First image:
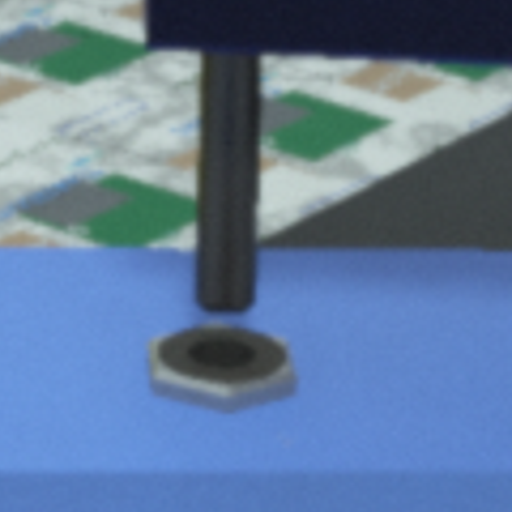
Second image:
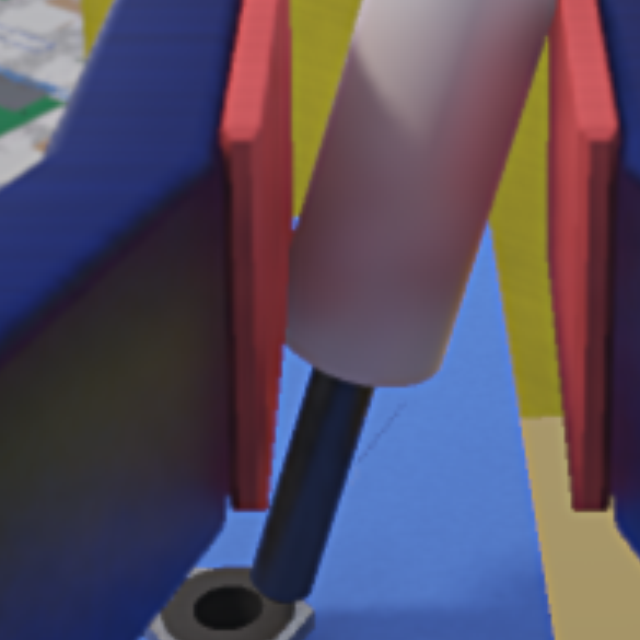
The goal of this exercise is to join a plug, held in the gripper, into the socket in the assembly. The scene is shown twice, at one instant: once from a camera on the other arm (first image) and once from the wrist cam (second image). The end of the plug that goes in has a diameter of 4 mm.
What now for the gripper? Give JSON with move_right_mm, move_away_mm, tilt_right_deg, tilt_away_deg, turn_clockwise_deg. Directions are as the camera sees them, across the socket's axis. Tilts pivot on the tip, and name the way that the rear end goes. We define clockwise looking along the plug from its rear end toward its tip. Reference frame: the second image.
{"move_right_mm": -3.1, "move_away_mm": 0.5, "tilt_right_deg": -17, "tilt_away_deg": 1, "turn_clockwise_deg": 0}
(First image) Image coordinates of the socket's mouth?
(222, 354)
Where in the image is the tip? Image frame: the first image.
(224, 311)
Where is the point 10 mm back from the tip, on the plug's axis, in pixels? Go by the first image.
(228, 154)
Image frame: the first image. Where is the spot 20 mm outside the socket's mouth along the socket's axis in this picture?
(237, 57)
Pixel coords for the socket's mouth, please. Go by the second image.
(228, 608)
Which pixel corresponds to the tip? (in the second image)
(278, 588)
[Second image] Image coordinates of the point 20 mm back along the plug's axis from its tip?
(366, 304)
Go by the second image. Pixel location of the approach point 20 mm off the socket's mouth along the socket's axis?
(212, 316)
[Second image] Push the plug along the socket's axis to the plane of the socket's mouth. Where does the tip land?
(279, 609)
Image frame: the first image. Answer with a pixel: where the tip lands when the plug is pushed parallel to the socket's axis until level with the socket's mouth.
(223, 332)
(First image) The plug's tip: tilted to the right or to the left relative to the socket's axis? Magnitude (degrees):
1° right
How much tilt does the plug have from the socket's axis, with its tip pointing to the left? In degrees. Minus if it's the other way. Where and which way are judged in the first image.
-1
